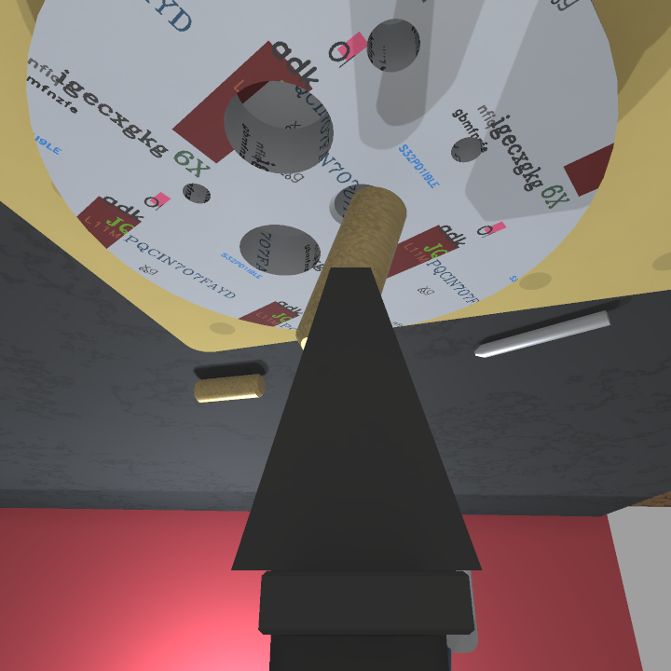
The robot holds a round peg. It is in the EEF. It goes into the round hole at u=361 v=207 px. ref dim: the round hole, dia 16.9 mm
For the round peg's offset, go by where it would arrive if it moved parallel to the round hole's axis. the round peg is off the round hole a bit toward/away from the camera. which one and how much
toward, 13.3 mm

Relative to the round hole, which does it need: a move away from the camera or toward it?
away

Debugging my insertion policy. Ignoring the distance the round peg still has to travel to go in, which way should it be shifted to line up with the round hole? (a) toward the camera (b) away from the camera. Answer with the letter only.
b

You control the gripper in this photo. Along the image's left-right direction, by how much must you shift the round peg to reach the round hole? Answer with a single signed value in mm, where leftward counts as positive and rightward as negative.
+5.6 mm

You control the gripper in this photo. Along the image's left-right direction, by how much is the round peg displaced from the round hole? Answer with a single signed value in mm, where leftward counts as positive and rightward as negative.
-5.6 mm

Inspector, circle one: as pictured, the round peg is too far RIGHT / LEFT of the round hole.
Right

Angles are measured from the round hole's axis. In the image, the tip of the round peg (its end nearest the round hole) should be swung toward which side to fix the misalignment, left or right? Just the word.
left

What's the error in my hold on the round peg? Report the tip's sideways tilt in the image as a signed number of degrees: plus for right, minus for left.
16°

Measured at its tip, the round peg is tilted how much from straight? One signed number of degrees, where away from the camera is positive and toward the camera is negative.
+4°

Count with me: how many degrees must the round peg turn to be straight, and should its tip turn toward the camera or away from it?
4 degrees, toward the camera.

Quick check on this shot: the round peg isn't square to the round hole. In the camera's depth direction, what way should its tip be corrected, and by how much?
Toward the camera, 4°
